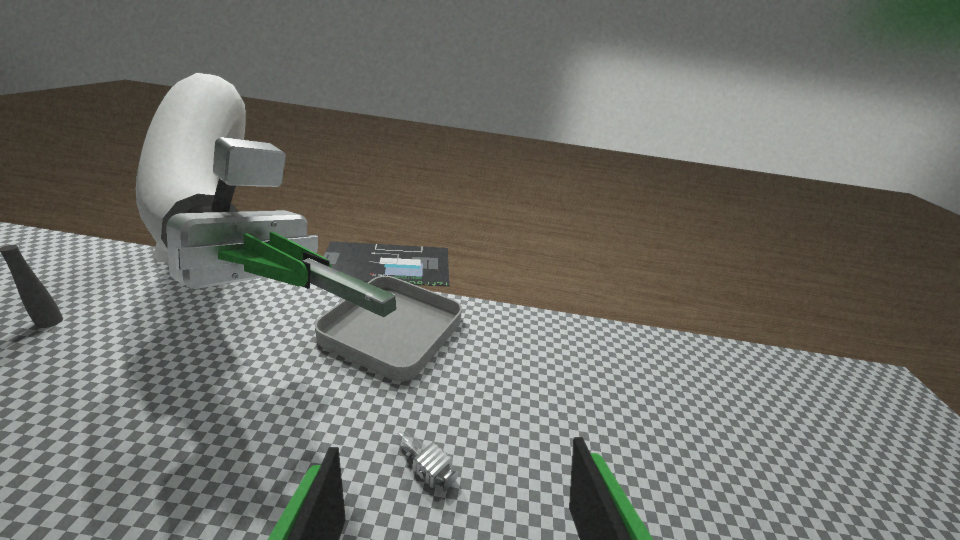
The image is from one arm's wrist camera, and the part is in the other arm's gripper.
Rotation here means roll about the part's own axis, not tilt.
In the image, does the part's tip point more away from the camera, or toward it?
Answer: Toward
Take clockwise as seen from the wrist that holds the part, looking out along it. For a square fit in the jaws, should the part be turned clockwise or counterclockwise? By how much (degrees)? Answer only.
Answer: Counterclockwise, 15 degrees
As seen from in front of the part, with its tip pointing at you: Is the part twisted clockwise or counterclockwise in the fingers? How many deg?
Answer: Counterclockwise, 15 degrees
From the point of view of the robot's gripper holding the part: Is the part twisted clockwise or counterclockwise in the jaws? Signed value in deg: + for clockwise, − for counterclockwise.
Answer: 15
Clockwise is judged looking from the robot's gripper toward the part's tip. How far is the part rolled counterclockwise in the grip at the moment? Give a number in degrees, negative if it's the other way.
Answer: -15
